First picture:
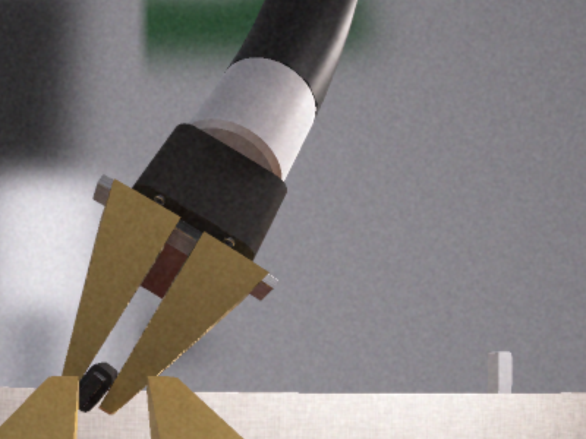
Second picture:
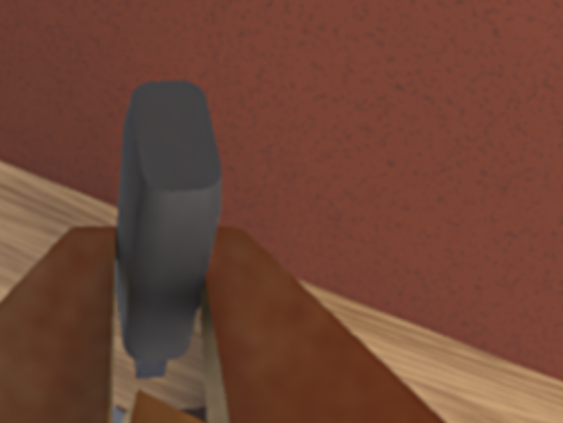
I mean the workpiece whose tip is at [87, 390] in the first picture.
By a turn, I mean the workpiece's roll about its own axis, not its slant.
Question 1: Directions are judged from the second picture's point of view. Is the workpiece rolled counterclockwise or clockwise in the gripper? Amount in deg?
7° counterclockwise
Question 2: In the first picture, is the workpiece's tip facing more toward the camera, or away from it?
Toward
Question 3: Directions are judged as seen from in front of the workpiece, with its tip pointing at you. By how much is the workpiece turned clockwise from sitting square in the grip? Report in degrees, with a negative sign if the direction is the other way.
7
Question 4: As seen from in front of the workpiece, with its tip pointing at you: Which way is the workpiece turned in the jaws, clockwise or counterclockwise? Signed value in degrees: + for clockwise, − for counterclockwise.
7
